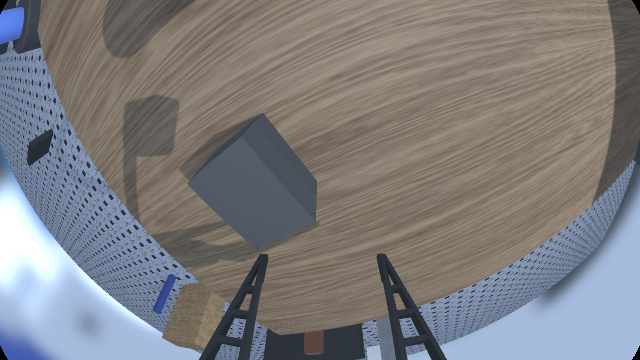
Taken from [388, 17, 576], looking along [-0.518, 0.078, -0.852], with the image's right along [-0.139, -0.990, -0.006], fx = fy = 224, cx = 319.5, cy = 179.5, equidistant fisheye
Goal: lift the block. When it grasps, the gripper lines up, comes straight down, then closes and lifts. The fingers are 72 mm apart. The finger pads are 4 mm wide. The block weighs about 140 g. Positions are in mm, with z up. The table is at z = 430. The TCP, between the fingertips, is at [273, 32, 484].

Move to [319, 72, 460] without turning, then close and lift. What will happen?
It's held firmly, and lifts cleanly.

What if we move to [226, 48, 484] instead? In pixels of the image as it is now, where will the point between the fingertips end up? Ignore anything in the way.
[310, 293]

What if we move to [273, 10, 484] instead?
[355, 254]

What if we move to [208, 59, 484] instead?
[302, 303]
